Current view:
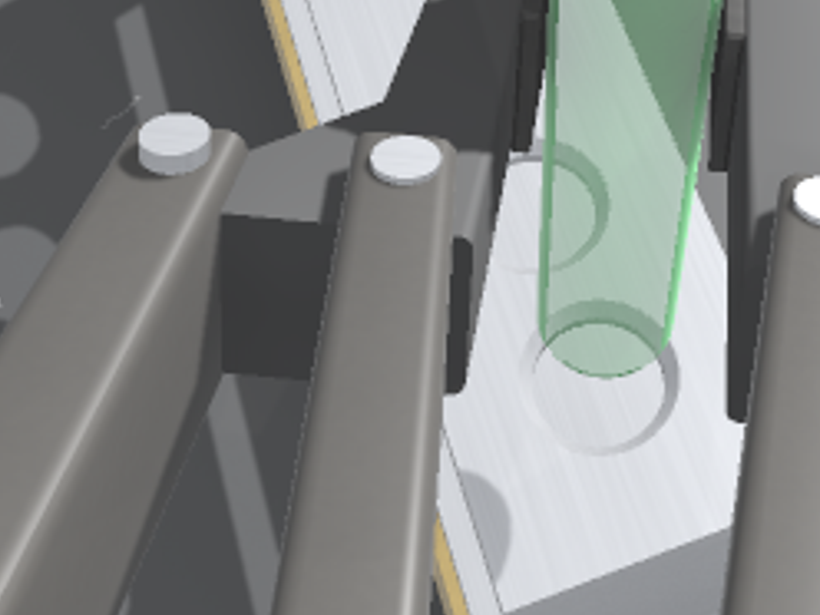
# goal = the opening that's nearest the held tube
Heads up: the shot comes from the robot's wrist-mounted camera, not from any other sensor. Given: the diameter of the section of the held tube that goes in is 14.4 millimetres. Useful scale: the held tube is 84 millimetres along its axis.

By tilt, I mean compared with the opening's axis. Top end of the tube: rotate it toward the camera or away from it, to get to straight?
Toward
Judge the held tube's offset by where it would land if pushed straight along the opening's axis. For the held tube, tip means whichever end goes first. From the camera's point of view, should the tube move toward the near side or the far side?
Toward the far side.
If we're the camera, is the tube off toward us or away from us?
toward us
